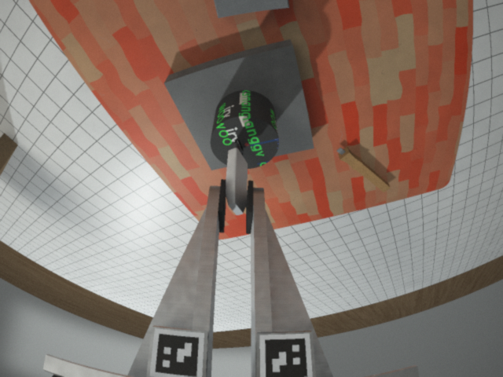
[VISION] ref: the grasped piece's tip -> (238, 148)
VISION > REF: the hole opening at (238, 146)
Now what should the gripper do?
Twist the grasped piece 8° clockwise, as seen from its rear end. Then guide it straight in.
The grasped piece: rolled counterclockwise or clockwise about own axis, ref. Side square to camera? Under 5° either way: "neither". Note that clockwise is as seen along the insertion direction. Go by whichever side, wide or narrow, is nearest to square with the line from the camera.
Counterclockwise
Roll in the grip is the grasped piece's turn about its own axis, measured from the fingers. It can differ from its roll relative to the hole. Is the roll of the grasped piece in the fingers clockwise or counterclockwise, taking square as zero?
Counterclockwise
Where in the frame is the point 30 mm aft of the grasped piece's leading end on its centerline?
(236, 192)
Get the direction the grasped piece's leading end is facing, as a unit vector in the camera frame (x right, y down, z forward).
[0.00, -0.75, 0.66]
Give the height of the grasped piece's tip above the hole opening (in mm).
1.7 mm
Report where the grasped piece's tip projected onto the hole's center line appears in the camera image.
(238, 148)
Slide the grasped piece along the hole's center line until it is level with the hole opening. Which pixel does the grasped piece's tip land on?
(238, 146)
